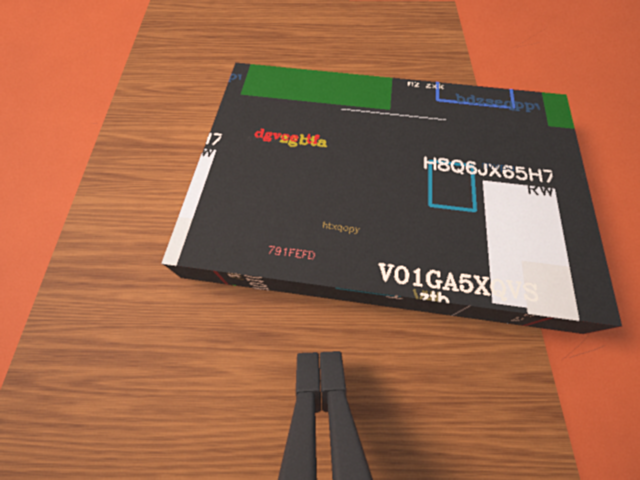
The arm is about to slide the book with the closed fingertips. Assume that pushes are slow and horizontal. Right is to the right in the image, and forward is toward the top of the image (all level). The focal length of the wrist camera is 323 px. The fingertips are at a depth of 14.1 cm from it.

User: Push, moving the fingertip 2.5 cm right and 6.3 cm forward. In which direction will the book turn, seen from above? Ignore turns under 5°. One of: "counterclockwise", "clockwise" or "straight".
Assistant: straight

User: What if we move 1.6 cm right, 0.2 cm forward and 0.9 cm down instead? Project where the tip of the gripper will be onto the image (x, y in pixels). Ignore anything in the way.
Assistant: [355, 358]

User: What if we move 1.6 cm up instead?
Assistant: [319, 359]
